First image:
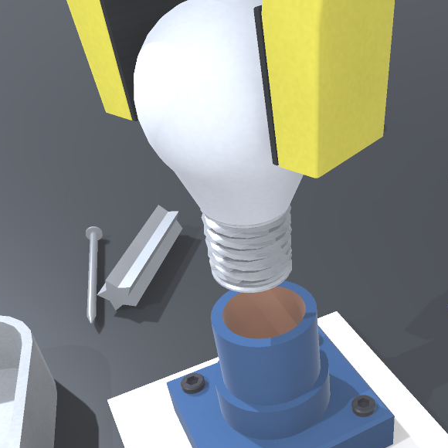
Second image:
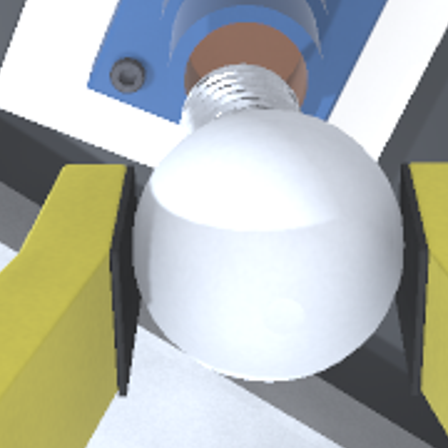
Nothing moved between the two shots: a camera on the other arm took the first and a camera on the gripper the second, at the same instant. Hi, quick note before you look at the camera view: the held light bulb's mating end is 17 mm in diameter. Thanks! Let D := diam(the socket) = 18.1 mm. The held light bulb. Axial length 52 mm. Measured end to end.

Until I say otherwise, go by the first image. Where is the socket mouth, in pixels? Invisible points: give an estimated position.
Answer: (264, 310)

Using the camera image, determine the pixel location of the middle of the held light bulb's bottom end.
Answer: (252, 267)

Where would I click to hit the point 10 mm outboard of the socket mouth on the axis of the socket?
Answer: (259, 274)

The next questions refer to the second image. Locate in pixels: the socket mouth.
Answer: (246, 81)

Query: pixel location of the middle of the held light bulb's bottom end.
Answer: (240, 117)

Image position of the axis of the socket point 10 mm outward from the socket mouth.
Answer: (246, 106)

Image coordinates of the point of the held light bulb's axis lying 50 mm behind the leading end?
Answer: (281, 306)

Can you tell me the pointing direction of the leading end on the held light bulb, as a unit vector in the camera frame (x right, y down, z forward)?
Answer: [-0.09, -0.48, 0.87]

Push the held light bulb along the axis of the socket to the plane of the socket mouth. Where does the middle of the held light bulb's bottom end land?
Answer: (239, 87)

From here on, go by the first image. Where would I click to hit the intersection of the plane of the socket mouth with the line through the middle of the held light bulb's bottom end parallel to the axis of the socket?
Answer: (258, 311)

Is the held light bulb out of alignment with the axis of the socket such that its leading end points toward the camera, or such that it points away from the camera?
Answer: away

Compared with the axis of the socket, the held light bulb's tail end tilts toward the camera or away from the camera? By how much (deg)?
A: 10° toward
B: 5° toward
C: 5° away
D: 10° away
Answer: B
